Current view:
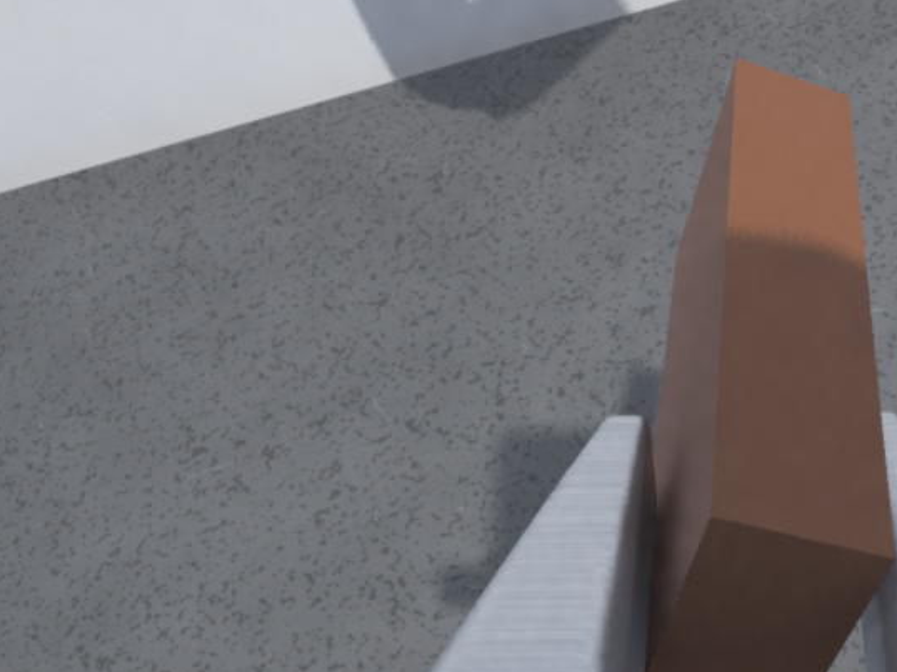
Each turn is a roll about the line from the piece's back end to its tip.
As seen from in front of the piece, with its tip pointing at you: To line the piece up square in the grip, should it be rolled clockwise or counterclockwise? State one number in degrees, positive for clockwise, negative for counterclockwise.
18
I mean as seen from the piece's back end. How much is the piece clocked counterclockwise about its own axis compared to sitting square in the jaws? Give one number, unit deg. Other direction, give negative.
-18
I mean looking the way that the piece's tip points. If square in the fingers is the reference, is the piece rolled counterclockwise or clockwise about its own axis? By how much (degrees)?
18° clockwise
